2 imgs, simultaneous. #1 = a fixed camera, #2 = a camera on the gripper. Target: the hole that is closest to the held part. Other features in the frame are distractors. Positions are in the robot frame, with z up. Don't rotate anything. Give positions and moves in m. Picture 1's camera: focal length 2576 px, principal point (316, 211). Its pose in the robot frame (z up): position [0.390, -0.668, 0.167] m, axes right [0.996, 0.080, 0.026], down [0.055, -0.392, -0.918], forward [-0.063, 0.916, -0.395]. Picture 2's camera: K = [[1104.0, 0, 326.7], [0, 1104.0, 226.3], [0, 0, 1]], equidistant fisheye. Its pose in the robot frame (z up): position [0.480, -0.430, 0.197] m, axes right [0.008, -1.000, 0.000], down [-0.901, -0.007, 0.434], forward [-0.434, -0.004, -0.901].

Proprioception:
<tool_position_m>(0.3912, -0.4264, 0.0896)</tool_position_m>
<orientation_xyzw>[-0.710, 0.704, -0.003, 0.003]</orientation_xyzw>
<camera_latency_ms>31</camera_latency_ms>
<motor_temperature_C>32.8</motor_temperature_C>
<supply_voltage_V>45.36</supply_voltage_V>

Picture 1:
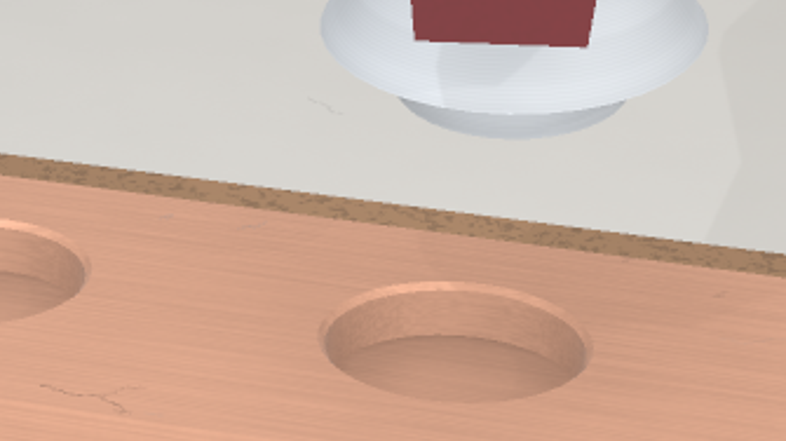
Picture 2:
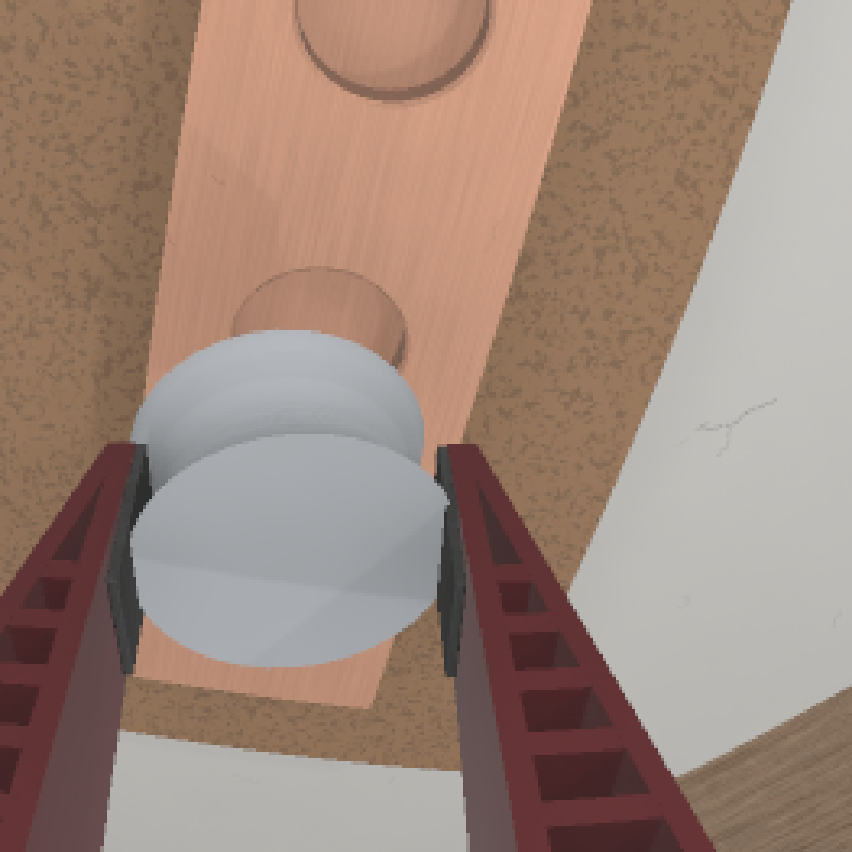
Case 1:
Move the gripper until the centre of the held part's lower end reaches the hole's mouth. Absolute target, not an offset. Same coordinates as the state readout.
(0.3869, -0.4324, 0.0635)
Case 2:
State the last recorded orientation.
[-0.710, 0.704, -0.003, 0.003]
